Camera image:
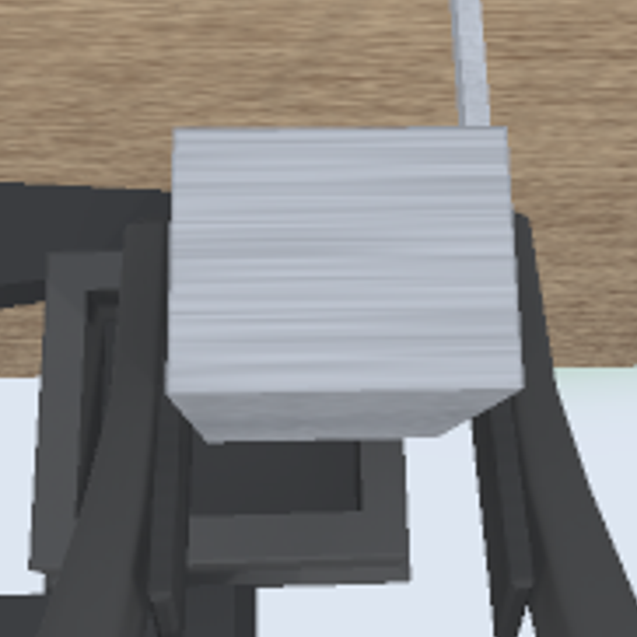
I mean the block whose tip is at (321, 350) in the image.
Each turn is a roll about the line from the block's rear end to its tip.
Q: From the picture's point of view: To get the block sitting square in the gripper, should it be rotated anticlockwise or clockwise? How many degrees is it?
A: 0 degrees

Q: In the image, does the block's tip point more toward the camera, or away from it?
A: Away
